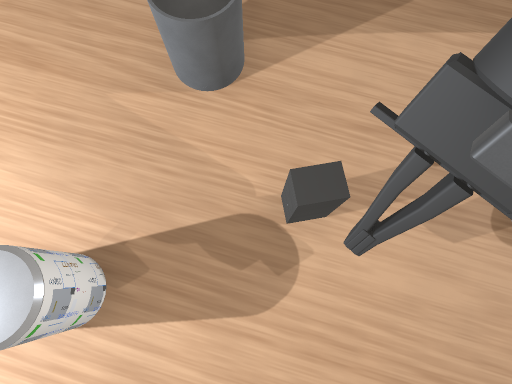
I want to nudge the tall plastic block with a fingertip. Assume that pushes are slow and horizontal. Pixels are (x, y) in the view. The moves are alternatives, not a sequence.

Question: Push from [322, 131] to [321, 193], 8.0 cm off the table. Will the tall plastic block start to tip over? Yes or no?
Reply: Yes

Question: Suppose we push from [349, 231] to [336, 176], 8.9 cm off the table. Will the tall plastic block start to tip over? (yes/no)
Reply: yes

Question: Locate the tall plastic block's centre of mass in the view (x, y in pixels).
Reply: [310, 196]

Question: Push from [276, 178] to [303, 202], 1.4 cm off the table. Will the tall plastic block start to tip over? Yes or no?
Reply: No
